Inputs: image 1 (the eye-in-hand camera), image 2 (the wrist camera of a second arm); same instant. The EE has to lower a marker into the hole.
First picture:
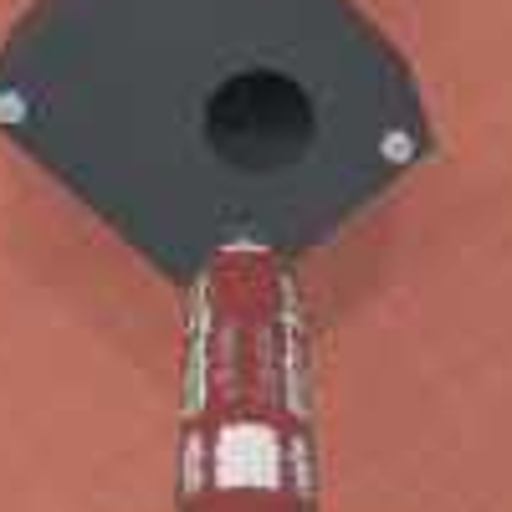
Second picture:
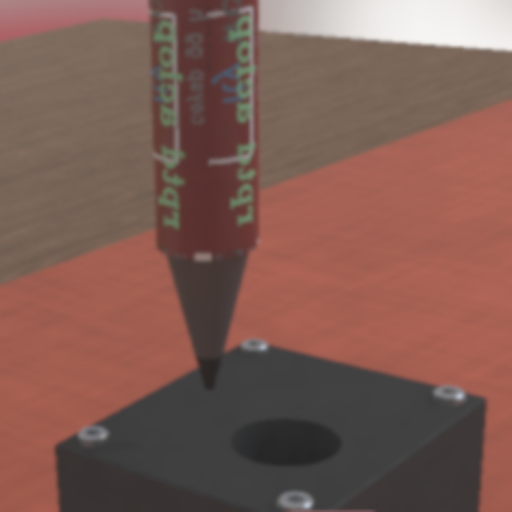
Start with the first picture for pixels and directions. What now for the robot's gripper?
Shift the marker 3.4 mm right and 14.0 mm towards the camera. Then push it straight in.
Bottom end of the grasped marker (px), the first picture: [243, 216]
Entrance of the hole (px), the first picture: [259, 122]
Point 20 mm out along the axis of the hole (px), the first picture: [261, 165]
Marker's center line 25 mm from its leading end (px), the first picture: [244, 282]
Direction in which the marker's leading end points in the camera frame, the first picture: [-0.01, -0.57, 0.82]
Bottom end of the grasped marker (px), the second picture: [209, 387]
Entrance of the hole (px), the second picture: [285, 441]
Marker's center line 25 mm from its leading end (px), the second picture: [207, 265]
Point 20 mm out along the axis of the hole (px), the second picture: [286, 346]
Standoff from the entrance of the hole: 11.4 mm
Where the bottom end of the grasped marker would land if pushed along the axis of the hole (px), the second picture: [210, 440]
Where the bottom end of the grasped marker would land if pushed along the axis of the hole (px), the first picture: [243, 190]

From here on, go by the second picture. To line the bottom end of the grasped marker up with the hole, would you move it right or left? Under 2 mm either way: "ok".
Right

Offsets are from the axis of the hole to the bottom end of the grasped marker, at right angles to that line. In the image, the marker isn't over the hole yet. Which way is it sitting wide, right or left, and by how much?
Left, 14.4 mm
